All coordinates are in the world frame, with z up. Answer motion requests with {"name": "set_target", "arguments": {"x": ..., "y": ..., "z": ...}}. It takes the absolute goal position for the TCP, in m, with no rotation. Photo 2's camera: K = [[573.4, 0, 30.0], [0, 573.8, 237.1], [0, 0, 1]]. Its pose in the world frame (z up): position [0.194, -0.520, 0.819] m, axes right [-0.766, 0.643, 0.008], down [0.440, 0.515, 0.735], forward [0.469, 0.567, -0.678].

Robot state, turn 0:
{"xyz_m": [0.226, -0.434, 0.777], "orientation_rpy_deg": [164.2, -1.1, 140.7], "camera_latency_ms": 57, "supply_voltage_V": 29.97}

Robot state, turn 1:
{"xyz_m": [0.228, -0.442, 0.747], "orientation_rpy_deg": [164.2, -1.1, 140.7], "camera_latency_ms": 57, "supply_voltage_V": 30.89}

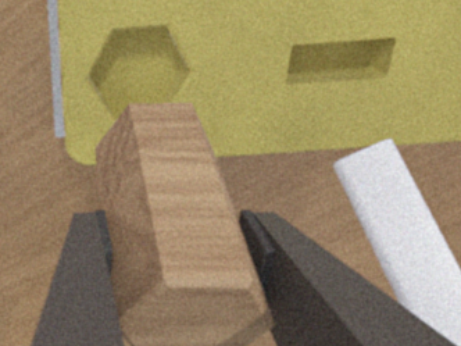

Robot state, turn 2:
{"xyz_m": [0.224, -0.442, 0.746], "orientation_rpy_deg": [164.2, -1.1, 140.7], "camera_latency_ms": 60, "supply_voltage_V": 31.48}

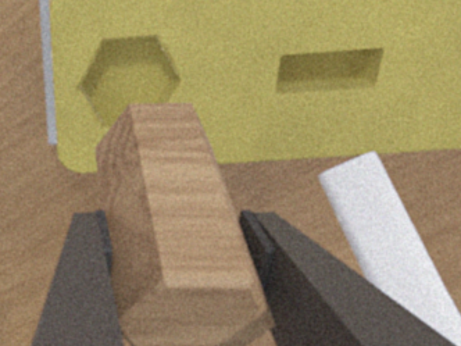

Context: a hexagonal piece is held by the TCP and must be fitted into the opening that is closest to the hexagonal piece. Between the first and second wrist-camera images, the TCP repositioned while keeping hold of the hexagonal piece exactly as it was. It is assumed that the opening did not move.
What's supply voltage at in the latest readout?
31.48 V
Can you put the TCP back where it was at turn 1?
{"name": "set_target", "arguments": {"x": 0.228, "y": -0.442, "z": 0.747}}
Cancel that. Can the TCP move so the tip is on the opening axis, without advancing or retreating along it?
{"name": "set_target", "arguments": {"x": 0.223, "y": -0.440, "z": 0.746}}
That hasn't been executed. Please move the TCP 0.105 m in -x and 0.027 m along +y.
{"name": "set_target", "arguments": {"x": 0.119, "y": -0.415, "z": 0.746}}
